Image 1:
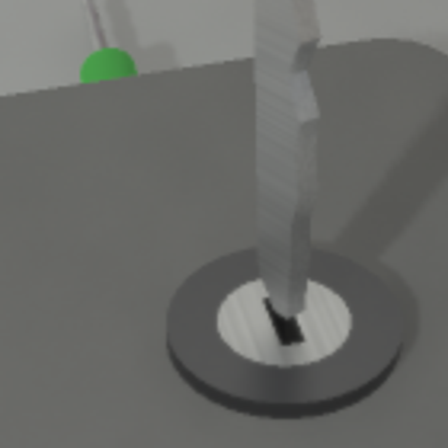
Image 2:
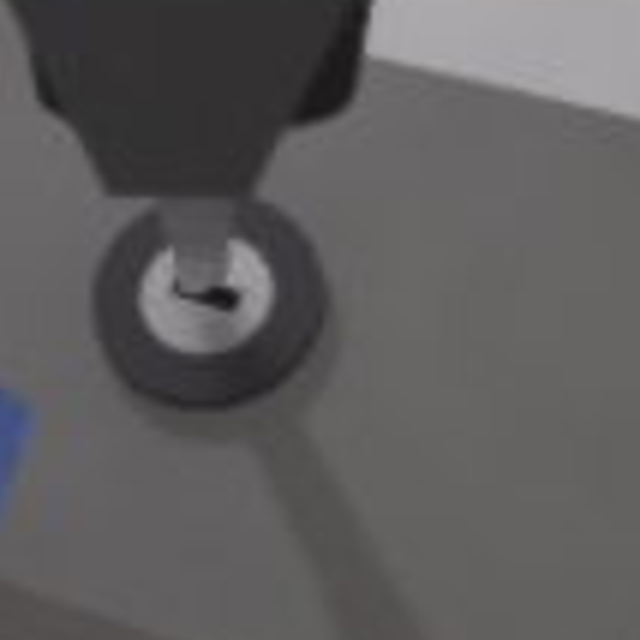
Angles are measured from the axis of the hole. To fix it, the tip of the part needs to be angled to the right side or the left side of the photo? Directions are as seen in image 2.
It needs to be angled to the right side.
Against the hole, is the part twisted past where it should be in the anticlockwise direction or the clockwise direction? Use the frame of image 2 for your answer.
anticlockwise
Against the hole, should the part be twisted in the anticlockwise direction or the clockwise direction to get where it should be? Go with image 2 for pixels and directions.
clockwise
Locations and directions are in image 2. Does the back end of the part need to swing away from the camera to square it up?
Yes
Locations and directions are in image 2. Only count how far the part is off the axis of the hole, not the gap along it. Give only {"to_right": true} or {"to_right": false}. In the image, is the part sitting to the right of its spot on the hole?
{"to_right": false}
